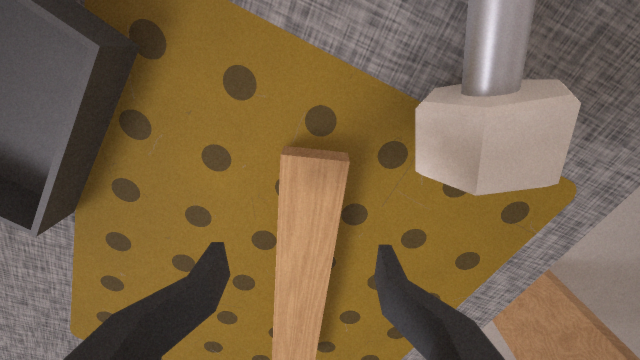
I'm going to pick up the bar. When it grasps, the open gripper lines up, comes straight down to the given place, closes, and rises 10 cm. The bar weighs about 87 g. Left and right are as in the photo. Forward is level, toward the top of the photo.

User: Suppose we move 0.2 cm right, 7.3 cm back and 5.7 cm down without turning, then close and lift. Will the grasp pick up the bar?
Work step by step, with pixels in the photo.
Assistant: Open fingertips: [266, 275] and [357, 277]
Their height above the table: 0.6 cm
Way in: clear.
The fingers overlap it by 0.9 cm from their tips.
Width at the pads: 4.3 cm
Once gripped, the pads press on it head-on.
Weight: about 87 g
Center of mass: [302, 276], 0.1 cm horizontally from the middle of where it's gripped
The pads can hold that.
Answer: Yes.

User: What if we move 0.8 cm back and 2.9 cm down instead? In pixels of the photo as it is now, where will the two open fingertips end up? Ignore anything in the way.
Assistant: [244, 235] and [366, 237]

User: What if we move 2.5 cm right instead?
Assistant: [276, 259] and [425, 262]

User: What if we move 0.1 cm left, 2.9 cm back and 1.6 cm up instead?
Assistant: [224, 324] and [375, 327]

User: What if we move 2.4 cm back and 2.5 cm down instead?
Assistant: [246, 259] and [365, 261]
